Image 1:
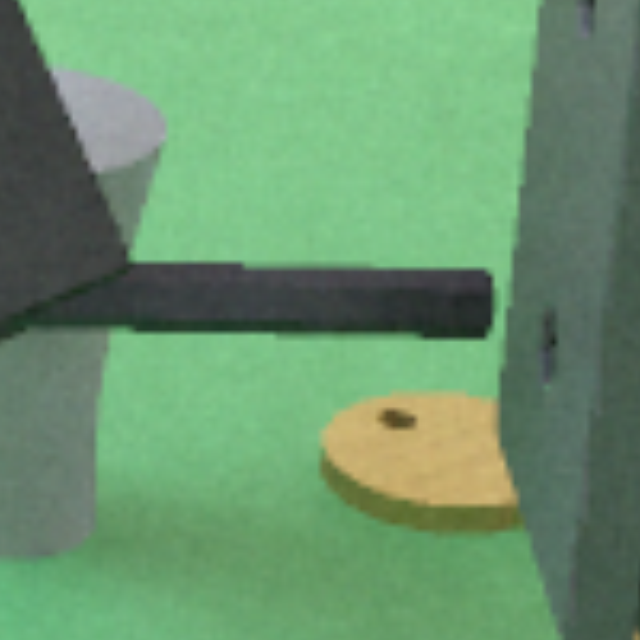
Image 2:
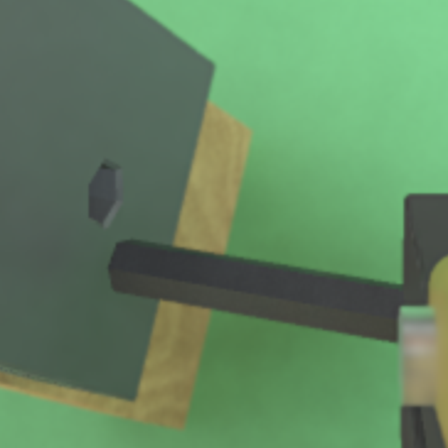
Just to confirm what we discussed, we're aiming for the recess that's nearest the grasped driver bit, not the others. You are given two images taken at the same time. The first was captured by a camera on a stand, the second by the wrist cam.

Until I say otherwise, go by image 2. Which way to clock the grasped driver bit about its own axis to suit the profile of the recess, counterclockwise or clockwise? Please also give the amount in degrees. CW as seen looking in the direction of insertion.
18° clockwise

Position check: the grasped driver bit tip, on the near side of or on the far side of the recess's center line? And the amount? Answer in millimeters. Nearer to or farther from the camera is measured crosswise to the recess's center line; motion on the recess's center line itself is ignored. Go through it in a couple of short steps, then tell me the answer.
Image 2: tip at (120, 264), recess at (105, 193)
Image 1: tip at (490, 304), recess at (547, 344)
Let g be the gap along the axis, d the offset away from image 2's camera, and s the offset downward in image 2
s ≈ 6.0 mm
In image 2 it looks 2.3 mm out along the axis: 0.87 g + 0.49 d - 0.01 s = 2.3
In image 1 it looks -2.9 mm across the axis (down is positive): 0.95 d - 0.31 s = -2.9
Solving: g = 3.3 mm, d = -1.1 mm
Answer: 1.1 mm to the near side

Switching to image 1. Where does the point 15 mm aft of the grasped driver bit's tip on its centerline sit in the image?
(288, 299)

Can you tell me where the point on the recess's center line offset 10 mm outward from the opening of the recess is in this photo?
(410, 341)

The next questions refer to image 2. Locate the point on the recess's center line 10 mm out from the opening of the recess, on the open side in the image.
(204, 209)

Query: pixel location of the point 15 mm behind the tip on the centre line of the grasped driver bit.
(273, 291)

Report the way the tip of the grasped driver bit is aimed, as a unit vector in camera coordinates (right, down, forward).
[-0.91, -0.10, 0.40]

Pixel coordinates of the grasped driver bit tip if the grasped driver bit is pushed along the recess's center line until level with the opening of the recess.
(88, 258)

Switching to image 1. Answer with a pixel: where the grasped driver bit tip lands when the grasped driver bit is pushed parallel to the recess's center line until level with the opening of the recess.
(534, 305)
